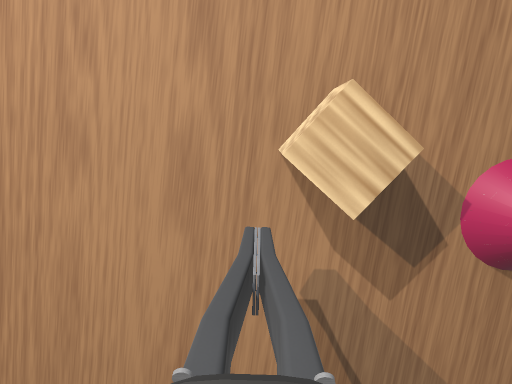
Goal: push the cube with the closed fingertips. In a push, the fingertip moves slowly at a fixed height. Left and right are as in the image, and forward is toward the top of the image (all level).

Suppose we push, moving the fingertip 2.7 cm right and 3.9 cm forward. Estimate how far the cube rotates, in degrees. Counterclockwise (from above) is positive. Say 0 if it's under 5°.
-24

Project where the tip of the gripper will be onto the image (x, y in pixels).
(320, 158)

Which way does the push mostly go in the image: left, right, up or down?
up

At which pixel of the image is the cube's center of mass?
(342, 148)

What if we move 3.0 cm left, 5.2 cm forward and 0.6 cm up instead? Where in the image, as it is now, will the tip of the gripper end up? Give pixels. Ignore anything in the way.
(185, 128)

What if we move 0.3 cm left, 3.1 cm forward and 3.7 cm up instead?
(247, 190)

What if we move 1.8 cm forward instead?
(257, 207)

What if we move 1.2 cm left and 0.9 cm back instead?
(230, 265)

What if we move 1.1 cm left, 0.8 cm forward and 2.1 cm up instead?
(227, 243)

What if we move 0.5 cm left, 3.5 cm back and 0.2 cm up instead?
(245, 320)

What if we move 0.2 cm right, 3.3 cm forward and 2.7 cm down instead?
(262, 166)
